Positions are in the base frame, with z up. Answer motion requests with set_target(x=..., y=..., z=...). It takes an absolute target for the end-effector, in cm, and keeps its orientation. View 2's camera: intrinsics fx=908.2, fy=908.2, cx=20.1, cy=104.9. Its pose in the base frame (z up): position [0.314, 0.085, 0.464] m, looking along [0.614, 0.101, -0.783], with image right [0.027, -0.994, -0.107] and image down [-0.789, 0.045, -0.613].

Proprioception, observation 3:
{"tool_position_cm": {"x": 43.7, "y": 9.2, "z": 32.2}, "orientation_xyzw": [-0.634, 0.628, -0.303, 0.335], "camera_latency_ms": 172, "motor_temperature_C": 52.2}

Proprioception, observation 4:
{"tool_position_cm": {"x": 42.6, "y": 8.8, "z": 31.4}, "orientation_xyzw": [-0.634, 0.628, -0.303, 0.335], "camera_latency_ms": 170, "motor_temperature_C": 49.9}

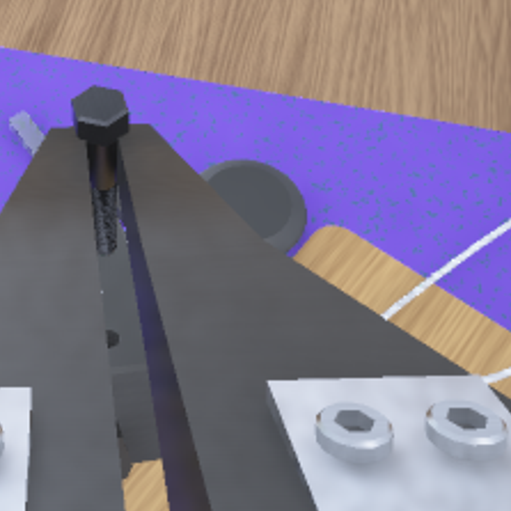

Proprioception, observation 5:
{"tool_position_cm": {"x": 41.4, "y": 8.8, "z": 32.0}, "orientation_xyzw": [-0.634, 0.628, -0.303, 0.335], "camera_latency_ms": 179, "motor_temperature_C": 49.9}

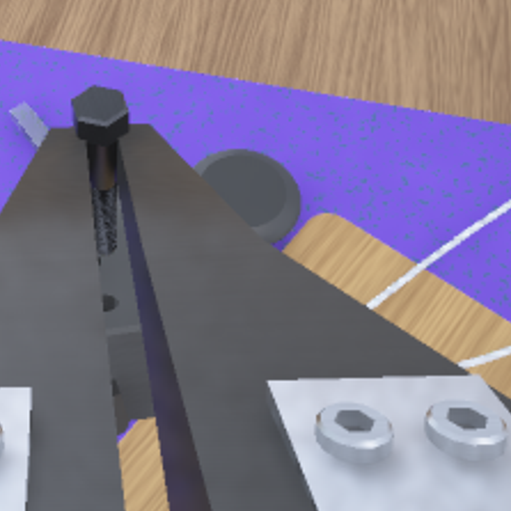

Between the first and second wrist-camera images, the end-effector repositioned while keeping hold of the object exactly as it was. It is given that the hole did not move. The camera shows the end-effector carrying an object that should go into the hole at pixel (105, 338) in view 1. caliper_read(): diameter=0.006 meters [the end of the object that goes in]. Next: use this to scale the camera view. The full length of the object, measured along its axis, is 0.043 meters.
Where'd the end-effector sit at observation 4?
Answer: {"x": 42.6, "y": 8.8, "z": 31.4}
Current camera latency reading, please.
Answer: 179 ms
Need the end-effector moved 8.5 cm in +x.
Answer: set_target(x=49.9, y=8.8, z=32.0)
